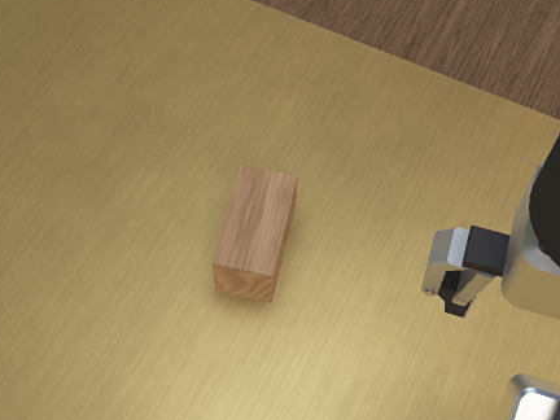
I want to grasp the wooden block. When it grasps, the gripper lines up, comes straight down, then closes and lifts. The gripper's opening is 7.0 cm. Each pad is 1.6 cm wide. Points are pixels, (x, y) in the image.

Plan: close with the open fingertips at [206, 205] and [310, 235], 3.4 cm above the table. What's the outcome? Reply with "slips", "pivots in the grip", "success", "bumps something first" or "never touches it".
success
